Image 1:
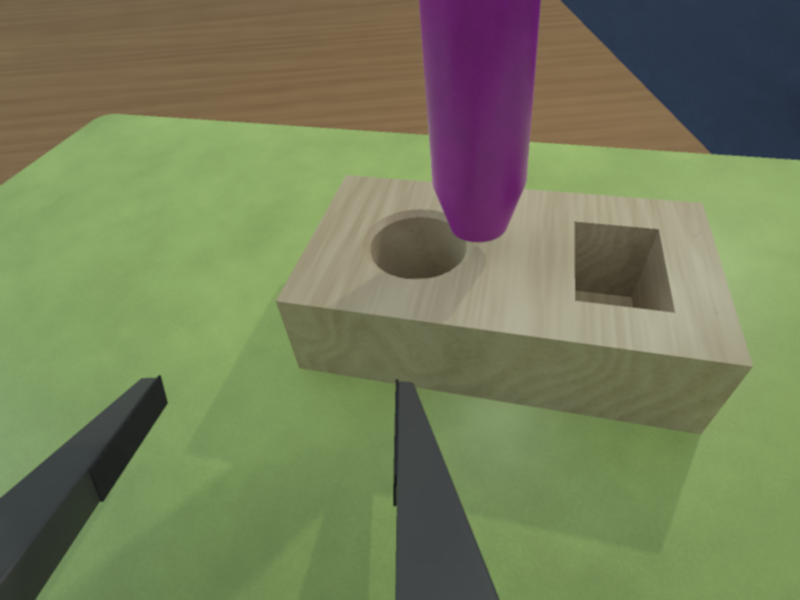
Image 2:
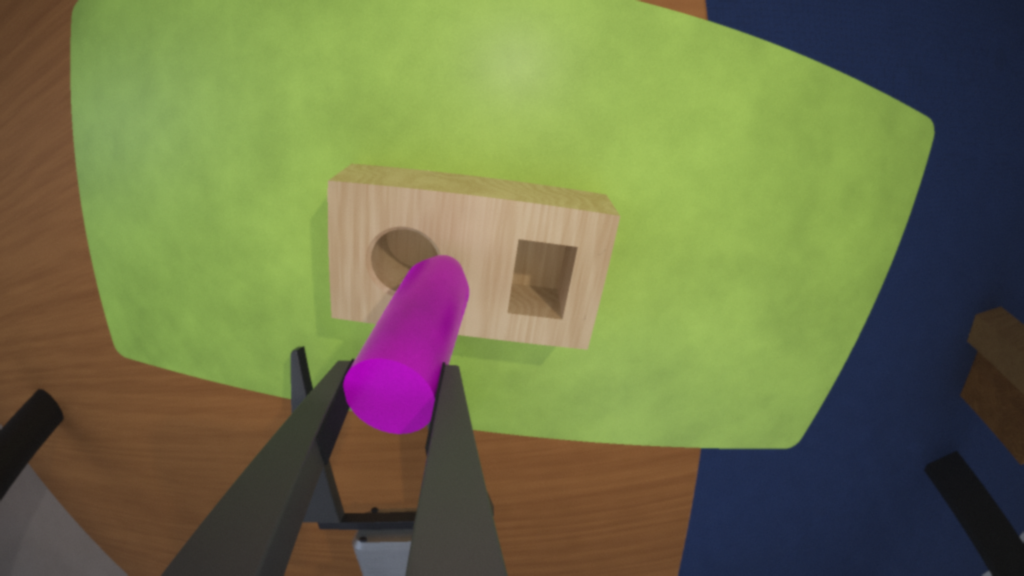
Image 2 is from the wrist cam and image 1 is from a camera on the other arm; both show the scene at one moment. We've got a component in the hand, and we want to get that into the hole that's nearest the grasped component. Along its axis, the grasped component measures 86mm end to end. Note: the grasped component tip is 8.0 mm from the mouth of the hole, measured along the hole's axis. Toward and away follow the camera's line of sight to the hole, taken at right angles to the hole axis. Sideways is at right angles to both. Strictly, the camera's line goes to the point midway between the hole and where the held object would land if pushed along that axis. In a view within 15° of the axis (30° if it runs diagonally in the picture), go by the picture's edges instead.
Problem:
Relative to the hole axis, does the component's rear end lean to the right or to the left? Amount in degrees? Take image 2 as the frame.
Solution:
left, 3.4 degrees
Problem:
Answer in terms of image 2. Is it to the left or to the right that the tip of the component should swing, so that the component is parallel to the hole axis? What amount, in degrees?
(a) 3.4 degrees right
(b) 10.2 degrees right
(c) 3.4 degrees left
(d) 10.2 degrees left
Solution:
c
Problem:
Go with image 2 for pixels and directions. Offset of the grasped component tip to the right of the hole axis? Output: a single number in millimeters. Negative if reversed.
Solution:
18
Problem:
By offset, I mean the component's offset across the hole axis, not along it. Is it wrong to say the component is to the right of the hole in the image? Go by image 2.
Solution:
No
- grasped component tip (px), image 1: [478, 225]
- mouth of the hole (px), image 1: [417, 241]
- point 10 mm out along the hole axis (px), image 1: [416, 217]
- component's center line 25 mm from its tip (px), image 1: [478, 152]
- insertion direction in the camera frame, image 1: [0.06, 0.69, 0.72]
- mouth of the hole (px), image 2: [403, 264]
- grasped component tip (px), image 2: [443, 273]
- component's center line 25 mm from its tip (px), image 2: [431, 299]
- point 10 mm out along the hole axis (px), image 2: [399, 273]
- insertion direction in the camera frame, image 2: [0.01, -0.46, 0.89]
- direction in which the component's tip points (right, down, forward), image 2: [0.06, -0.43, 0.90]
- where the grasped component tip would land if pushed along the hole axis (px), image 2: [446, 266]
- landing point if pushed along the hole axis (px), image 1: [477, 244]
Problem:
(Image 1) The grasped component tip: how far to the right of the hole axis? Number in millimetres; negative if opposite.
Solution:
20
